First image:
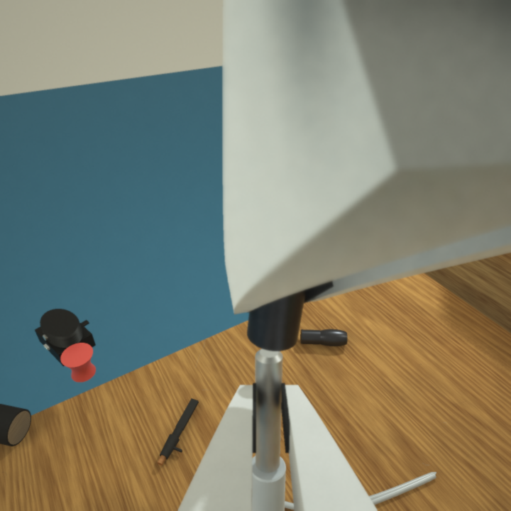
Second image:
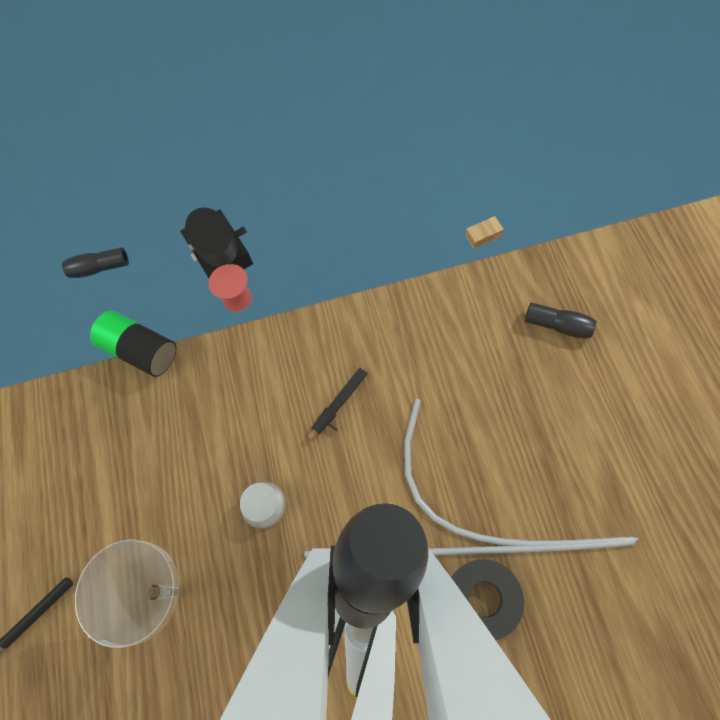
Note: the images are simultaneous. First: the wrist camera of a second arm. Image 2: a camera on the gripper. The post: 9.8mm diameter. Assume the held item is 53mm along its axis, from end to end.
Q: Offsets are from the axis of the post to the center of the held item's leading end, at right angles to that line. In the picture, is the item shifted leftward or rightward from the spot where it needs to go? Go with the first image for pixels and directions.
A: It's shifted rightward.

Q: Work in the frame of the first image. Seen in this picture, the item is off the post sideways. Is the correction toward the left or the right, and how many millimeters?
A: Toward the left, 0.9 mm

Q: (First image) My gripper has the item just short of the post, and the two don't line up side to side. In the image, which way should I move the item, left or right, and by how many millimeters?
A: Left, 0.9 mm

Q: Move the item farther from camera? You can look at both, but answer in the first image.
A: Yes

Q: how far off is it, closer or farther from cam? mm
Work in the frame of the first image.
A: closer, 6.3 mm

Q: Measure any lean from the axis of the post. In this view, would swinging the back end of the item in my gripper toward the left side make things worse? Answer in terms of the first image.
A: No

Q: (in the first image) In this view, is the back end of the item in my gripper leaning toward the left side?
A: No

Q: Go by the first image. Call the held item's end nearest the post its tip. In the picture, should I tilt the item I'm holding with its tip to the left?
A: No

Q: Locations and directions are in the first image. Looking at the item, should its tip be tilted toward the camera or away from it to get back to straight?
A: toward
